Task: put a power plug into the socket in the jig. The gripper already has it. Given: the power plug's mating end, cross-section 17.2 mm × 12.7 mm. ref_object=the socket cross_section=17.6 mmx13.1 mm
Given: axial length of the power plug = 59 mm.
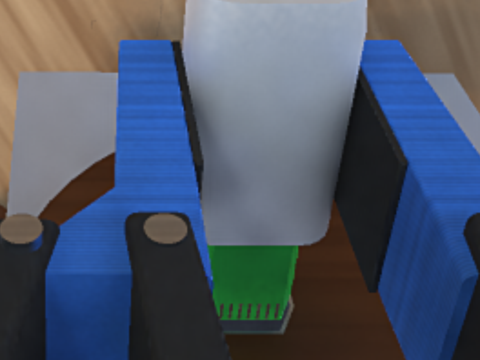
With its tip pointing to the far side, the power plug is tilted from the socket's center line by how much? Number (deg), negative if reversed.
0
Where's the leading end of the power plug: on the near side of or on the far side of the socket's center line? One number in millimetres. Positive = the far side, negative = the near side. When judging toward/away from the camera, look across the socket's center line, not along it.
0.1
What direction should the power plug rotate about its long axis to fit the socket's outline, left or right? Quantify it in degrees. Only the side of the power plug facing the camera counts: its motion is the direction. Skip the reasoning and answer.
0 deg
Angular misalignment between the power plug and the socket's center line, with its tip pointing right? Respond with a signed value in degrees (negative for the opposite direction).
0
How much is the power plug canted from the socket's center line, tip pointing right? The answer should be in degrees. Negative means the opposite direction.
0
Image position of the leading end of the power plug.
x=236, y=291
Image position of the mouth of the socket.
x=235, y=299
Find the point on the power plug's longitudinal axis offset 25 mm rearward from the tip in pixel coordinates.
x=252, y=174
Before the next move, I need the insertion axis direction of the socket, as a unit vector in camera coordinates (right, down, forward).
[0.00, 0.86, 0.52]
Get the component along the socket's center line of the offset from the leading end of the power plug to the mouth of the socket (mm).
2.0
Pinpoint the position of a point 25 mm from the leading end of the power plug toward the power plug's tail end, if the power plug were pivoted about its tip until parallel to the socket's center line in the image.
x=252, y=174
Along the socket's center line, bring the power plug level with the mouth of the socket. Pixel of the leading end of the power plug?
x=235, y=299
